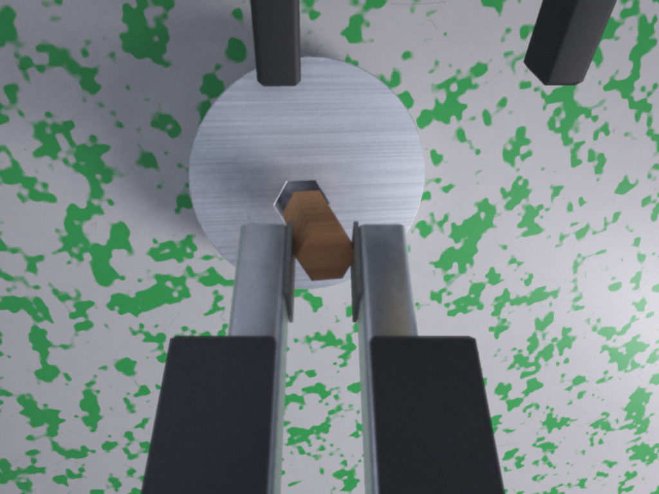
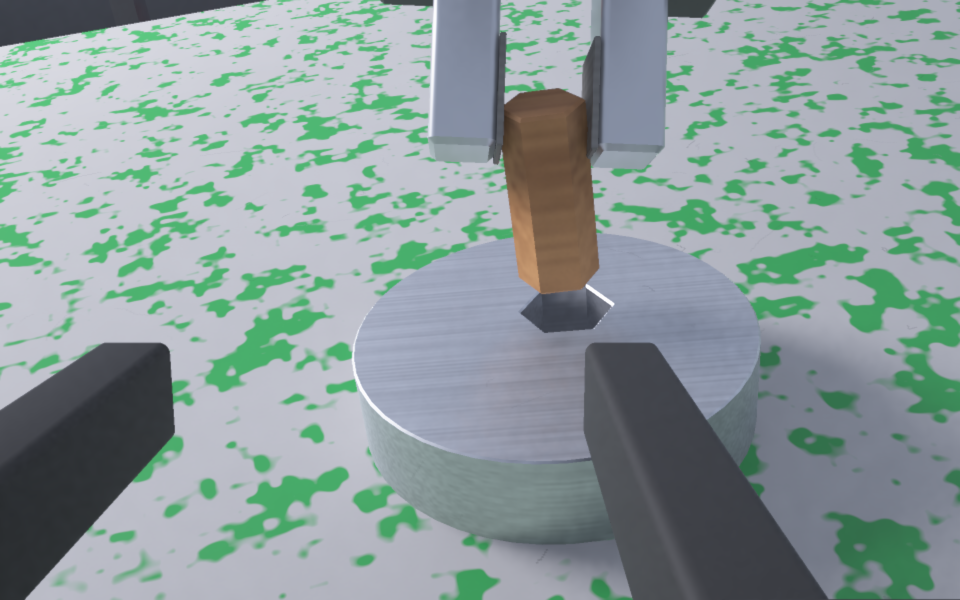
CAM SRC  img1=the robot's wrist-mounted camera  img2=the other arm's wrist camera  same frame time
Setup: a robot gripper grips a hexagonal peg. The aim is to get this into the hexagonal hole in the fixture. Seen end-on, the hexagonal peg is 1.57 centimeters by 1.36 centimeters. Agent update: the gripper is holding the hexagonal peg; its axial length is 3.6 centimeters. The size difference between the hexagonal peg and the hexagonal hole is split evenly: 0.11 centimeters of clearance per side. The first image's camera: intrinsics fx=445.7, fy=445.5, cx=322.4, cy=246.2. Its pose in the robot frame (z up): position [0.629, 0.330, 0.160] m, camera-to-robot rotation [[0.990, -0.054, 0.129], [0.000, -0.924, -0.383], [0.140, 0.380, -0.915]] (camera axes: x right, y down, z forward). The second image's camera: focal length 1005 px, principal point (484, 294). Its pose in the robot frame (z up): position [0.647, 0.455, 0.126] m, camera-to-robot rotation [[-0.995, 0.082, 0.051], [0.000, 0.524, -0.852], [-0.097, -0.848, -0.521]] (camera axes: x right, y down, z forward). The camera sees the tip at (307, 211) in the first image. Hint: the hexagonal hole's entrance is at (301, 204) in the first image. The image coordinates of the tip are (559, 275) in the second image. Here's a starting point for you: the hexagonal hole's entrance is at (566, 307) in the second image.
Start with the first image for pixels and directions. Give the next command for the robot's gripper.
Shift the hexagonal peg 1 mm left. Then push it straight in.

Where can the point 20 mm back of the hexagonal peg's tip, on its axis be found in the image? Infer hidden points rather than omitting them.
(317, 233)

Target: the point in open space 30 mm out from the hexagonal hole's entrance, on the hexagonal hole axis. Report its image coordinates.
(312, 236)

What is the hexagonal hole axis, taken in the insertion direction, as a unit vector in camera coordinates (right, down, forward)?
[-0.14, -0.38, 0.91]

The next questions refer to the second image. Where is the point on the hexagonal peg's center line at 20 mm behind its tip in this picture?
(549, 182)

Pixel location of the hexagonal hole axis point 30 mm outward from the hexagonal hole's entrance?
(557, 169)

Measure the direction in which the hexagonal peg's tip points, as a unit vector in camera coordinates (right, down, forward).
[0.13, 0.85, 0.52]

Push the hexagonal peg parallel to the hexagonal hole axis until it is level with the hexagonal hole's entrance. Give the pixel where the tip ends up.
(561, 308)

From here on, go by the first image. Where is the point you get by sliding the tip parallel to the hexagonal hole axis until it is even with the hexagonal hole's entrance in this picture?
(304, 204)

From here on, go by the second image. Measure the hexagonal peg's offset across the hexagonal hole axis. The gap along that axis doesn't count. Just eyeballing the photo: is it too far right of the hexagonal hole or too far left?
It's too far left.
